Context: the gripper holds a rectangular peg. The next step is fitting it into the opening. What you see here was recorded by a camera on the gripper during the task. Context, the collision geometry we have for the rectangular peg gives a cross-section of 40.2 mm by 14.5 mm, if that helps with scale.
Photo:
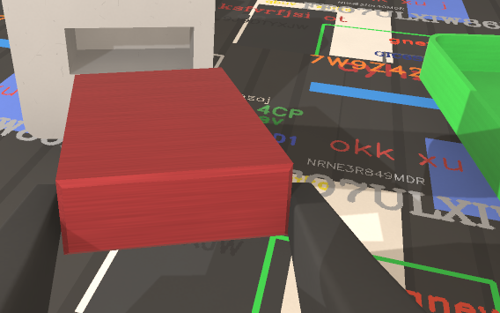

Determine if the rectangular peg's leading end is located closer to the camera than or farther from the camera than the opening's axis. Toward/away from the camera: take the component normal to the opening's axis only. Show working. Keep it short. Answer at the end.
Tip at (150, 94), opening at (130, 51)
Gap along the axis ≈ 34.1 mm
Pushed straight in, it lands at (150, 45)
Its miss has a component of 6.2 px closer to the camera
Scale that way ≈ 2.76 px/mm
Offset = 6.2 / 2.76 = 2.2 mm
So: Closer
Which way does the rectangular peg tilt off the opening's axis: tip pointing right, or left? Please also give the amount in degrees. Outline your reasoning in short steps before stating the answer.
Tip at (150, 94)
50 mm back along its center line: (170, 176)
If it were straight, that would be at (149, 214)
The difference has a component of 18.3 px right
At about 5.05 px/mm, that's 18.3 / 5.05 = 3.6 mm
Its rear end leans asin(3.6 / 50) = 4° that way, so its tip points left
So: Left, 4°
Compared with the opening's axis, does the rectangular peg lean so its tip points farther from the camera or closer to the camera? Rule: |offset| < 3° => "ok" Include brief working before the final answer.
If it were straight, the rectangular peg would be seen about 29° from end-on
It's seen about 19° from end-on
Its rear end leans 29 - 19 = 10° closer to the camera, so its tip points farther from the camera
So: Farther
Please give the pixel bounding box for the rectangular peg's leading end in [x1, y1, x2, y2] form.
[79, 70, 217, 119]
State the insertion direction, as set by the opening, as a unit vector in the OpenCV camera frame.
[-0.05, -0.53, 0.85]
